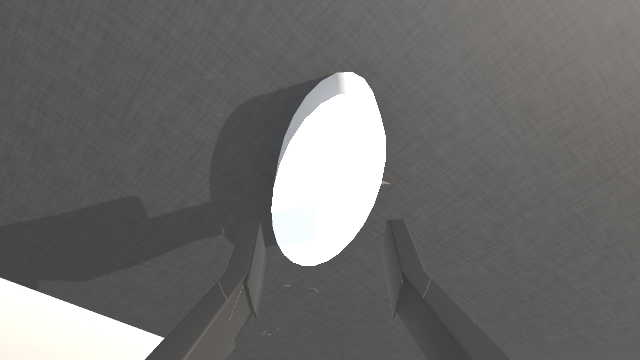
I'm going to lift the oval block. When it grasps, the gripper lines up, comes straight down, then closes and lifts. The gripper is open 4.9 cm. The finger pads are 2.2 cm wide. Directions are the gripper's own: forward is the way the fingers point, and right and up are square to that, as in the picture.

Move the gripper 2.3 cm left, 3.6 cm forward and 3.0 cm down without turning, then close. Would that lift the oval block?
No.

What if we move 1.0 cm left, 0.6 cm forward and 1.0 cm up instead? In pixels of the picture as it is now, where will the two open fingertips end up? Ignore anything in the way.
(237, 214) and (359, 212)

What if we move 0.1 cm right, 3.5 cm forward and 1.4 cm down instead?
(277, 208) and (372, 207)

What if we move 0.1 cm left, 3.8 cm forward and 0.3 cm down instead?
(272, 187) and (369, 186)

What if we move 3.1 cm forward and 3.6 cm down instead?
(279, 243) and (368, 242)
